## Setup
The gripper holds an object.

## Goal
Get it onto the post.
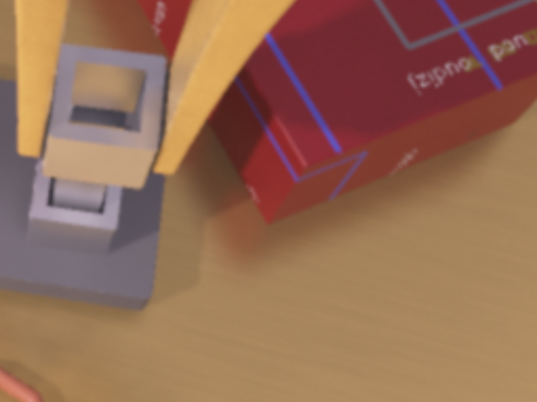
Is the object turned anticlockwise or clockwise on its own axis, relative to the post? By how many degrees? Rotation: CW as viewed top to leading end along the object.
Anticlockwise, 1.0°

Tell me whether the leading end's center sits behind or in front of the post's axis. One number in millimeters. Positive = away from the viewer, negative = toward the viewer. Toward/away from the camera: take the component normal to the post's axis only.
-10.4

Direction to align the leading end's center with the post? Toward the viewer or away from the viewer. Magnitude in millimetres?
Away, 10.4 mm

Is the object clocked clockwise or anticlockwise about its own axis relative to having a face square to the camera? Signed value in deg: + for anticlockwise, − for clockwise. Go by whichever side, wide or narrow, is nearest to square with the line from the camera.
7.8

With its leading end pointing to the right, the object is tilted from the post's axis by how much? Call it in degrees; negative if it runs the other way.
0.0

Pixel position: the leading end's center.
[96, 137]

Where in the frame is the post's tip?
[100, 101]

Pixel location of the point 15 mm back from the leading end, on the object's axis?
[105, 105]

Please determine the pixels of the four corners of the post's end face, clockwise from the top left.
[76, 74], [130, 81], [124, 129], [70, 121]

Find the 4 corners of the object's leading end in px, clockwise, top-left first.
[52, 87], [151, 99], [142, 189], [40, 176]

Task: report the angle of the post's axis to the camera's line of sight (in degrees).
29.6°

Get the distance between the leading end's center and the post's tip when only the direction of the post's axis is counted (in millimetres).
2.2 mm

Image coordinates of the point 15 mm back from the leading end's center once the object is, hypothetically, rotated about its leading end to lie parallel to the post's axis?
[105, 105]

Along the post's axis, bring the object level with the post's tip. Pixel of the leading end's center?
[95, 142]

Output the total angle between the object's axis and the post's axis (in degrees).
0.0°
